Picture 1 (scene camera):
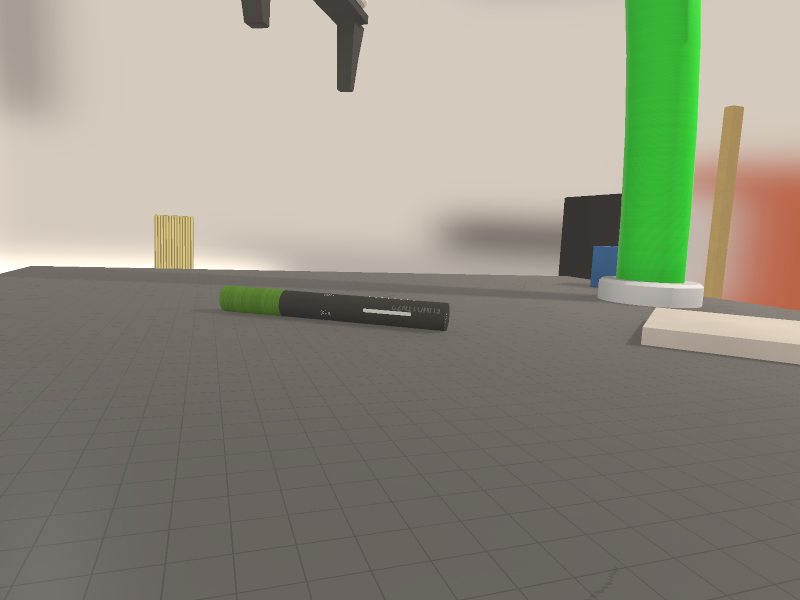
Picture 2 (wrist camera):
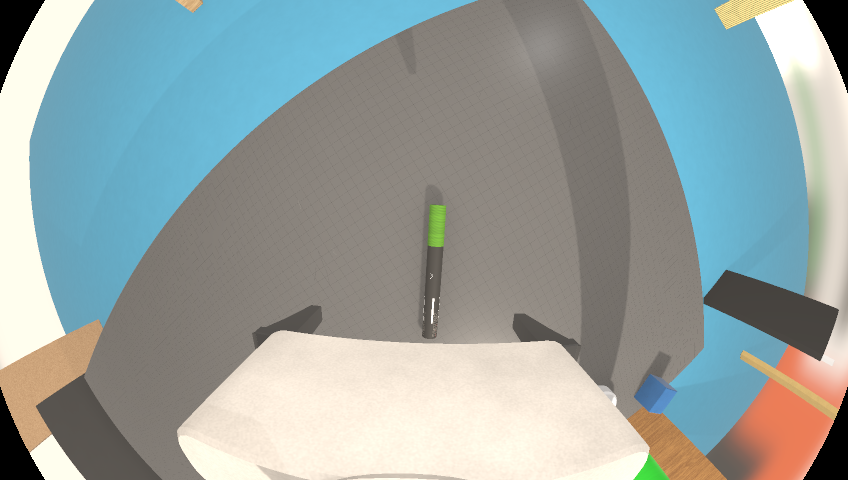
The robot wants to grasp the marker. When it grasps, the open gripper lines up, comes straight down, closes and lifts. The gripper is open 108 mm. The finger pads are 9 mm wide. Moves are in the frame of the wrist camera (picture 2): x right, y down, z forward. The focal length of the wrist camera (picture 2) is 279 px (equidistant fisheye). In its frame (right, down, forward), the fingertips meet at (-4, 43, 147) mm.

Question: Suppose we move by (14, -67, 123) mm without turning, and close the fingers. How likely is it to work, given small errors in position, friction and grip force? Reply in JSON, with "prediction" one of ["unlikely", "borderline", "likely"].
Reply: {"prediction": "borderline"}
